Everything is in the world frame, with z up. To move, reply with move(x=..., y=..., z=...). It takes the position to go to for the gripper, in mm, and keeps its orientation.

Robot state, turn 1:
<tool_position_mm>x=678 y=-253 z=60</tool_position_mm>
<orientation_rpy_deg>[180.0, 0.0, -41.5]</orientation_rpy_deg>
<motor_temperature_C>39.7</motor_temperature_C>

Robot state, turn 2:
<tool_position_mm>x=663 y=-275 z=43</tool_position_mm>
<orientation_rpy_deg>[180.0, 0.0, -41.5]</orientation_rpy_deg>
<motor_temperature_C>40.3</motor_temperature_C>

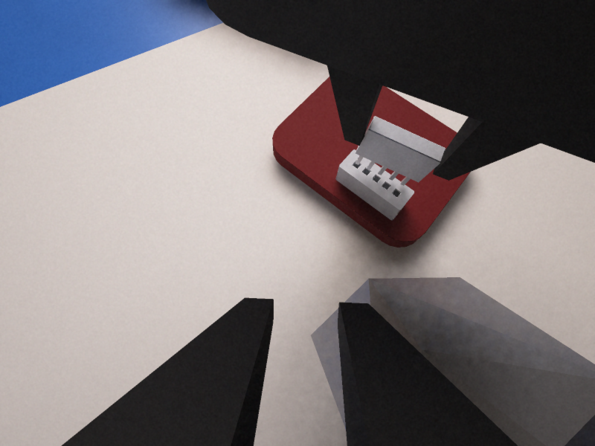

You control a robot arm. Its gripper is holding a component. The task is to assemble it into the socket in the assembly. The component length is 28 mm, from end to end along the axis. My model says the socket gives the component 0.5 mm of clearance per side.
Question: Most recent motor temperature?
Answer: 40.3 C

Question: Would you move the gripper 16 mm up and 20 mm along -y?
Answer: move(x=663, y=-295, z=59)

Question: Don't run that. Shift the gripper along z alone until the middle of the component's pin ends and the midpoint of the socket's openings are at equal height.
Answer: move(x=663, y=-275, z=40)

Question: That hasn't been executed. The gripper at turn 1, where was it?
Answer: x=678 y=-253 z=60
